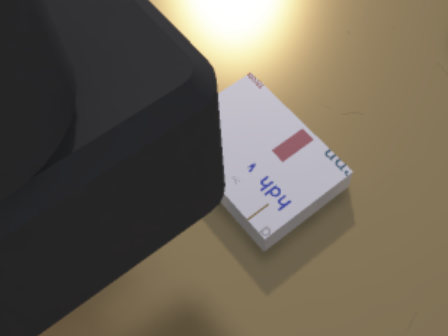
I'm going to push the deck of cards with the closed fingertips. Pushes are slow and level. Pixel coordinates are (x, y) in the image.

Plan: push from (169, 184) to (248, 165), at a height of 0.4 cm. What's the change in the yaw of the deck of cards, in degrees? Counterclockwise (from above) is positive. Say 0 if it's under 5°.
0
